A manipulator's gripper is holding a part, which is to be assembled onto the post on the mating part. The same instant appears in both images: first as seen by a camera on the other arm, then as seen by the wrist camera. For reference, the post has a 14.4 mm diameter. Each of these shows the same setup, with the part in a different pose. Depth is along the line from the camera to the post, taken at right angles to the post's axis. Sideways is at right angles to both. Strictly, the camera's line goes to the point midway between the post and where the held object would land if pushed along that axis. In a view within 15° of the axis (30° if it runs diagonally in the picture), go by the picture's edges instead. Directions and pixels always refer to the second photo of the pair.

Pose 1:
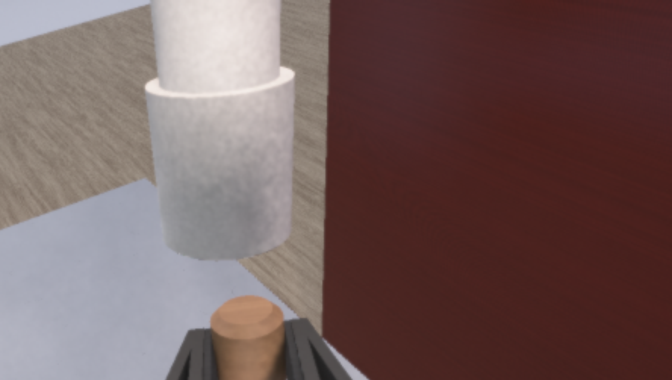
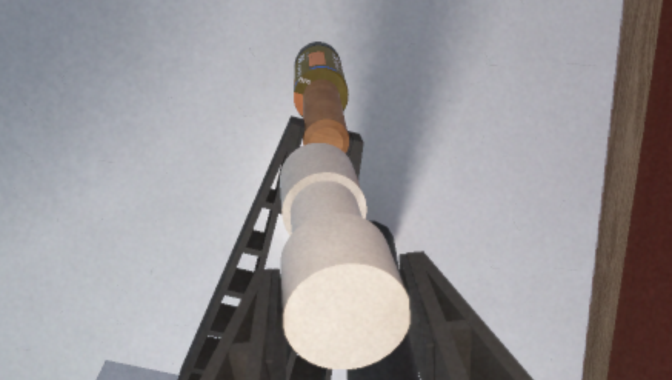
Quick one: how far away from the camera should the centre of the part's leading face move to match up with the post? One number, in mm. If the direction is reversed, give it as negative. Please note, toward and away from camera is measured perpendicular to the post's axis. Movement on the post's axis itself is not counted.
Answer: -4

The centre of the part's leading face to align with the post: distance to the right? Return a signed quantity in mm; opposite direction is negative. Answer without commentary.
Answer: 4

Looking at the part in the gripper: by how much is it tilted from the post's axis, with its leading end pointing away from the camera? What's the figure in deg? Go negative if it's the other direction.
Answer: 0

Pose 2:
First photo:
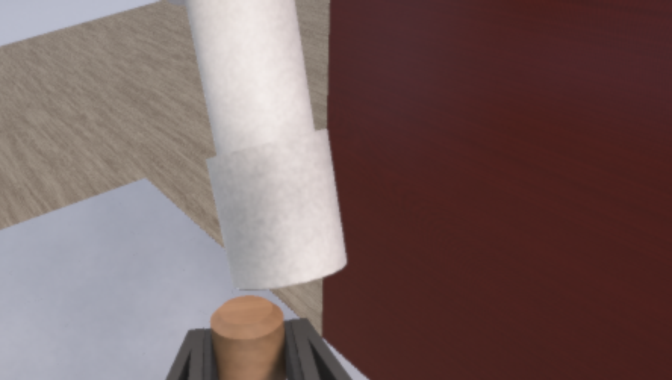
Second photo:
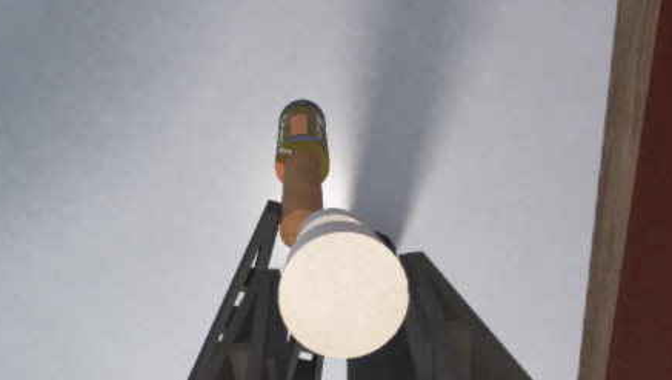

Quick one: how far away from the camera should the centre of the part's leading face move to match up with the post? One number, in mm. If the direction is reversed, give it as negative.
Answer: -1

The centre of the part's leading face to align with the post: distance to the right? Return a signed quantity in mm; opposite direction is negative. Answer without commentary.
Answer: -9

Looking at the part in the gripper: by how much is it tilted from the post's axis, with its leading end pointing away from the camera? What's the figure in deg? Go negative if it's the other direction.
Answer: 19

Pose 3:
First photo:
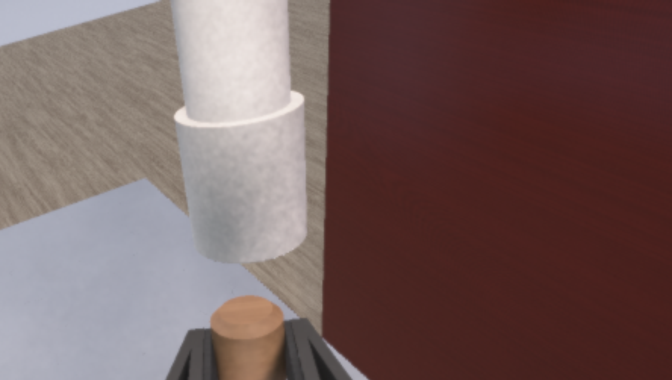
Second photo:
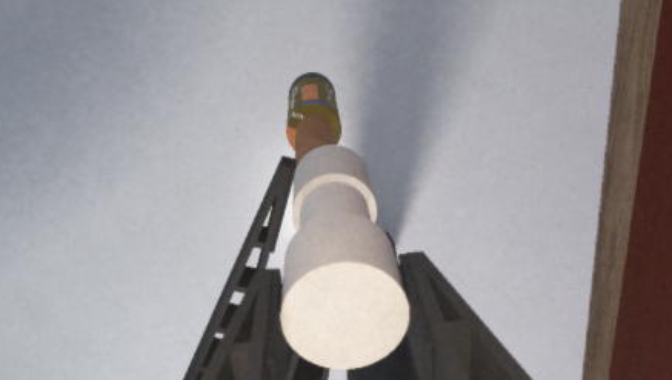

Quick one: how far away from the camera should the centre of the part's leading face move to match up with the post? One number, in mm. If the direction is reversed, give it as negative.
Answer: 6

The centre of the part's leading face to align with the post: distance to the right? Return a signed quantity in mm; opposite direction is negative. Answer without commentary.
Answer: -4

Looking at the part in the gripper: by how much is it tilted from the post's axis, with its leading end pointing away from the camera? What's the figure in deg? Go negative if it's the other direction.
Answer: 0

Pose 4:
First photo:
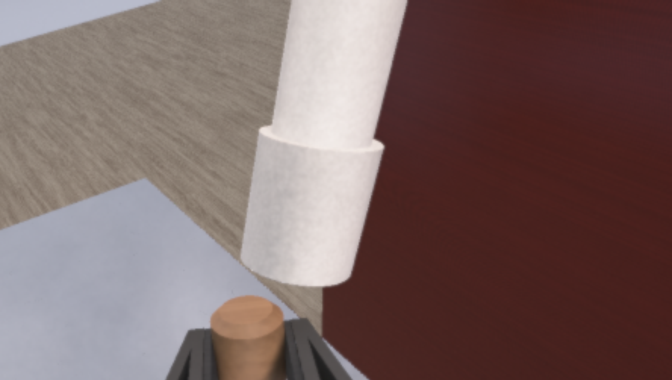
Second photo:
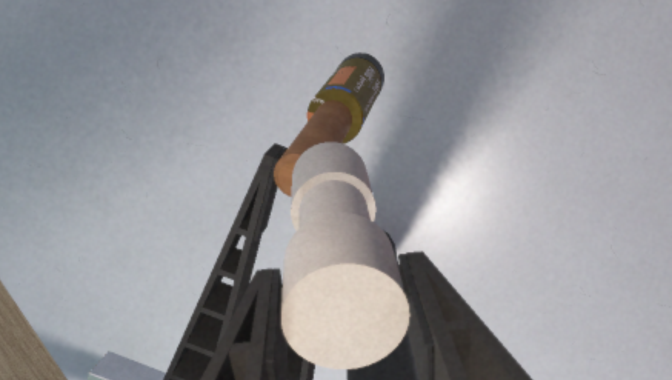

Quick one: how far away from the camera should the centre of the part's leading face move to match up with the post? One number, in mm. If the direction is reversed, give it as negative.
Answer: 9

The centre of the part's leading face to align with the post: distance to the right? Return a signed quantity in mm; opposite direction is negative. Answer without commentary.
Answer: -9

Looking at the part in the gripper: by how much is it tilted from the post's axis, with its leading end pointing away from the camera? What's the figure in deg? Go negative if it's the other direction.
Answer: 9
